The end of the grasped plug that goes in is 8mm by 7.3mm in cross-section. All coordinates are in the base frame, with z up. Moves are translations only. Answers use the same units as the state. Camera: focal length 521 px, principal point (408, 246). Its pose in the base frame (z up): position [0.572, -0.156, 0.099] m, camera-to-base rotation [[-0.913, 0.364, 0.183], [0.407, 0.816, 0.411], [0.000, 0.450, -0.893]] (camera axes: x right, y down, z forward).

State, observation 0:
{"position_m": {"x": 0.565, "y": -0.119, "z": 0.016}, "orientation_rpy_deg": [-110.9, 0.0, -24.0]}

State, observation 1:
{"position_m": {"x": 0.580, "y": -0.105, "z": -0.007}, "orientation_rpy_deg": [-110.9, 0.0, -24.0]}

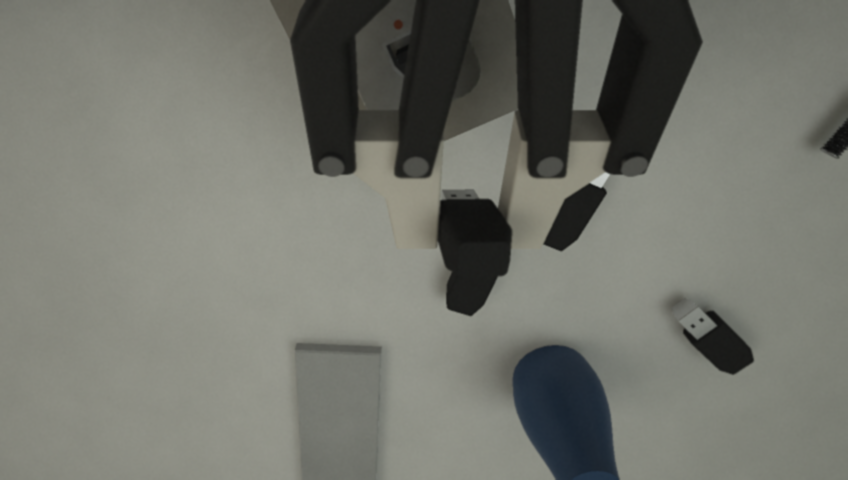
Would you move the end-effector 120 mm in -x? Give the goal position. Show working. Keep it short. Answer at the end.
Now at {"x": 0.580, "y": -0.105, "z": -0.007}
Move by {"x": -0.120, "y": 0.000, "z": 0.000}
x: 0.580 - 0.120 = 0.460
y: -0.105 + 0.000 = -0.105
z: -0.007 + 0.000 = -0.007
Answer: {"x": 0.460, "y": -0.105, "z": -0.007}
